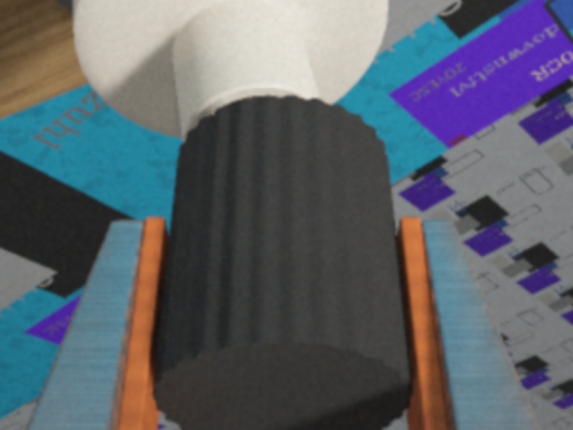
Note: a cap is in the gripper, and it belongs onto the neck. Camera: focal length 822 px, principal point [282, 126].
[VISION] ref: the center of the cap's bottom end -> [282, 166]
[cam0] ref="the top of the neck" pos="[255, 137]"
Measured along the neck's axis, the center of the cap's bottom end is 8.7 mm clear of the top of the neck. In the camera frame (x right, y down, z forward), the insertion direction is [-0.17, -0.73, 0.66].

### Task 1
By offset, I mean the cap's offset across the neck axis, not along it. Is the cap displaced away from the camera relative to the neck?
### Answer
No
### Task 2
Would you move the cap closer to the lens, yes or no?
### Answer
No
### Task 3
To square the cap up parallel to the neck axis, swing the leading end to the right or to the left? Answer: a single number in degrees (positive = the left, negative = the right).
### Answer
9.9
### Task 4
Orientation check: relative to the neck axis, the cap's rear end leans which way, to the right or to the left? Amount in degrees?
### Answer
Left, 9.9 degrees
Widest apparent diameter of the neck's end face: 138 px
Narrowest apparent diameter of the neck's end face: 91 px
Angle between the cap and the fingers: 0.0 degrees
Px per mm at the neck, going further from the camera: 4.7
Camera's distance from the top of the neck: 11.4 cm
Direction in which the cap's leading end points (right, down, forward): [0.00, -0.75, 0.66]
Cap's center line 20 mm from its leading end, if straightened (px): [313, 301]
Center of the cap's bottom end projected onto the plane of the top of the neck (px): [271, 117]
